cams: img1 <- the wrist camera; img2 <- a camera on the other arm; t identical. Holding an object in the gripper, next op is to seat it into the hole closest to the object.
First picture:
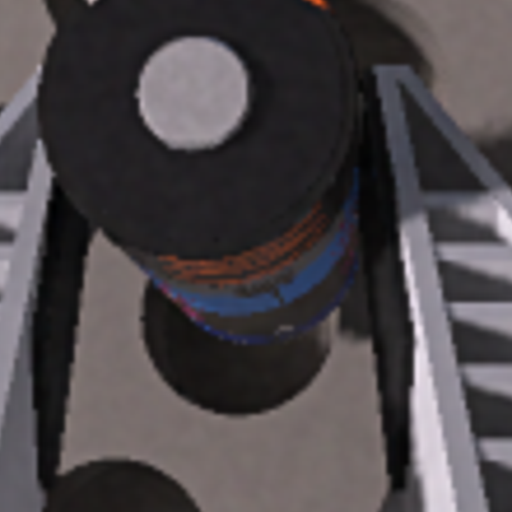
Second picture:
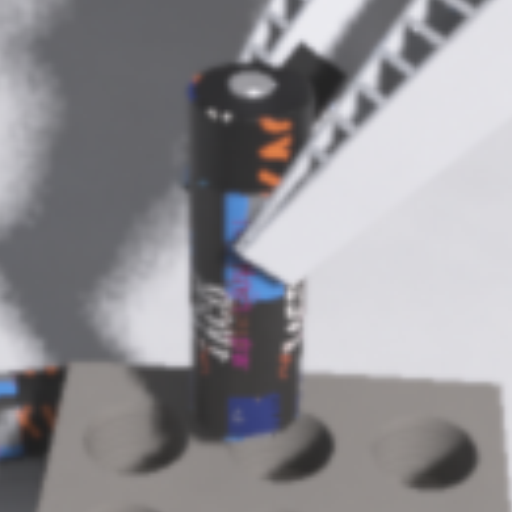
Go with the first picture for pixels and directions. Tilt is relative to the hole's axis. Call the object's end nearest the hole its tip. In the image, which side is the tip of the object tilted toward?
Left
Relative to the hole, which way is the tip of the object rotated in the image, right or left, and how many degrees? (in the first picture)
Left, 1.9 degrees
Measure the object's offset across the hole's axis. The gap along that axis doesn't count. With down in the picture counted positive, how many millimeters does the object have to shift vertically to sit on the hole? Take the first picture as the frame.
6 mm
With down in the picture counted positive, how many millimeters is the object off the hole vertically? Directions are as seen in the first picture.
-6 mm
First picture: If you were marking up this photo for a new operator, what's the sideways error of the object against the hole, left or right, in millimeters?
Right, 3 mm
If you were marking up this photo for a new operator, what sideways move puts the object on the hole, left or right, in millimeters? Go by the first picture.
Left, 3 mm
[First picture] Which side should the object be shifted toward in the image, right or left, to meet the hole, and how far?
Left, 3 mm
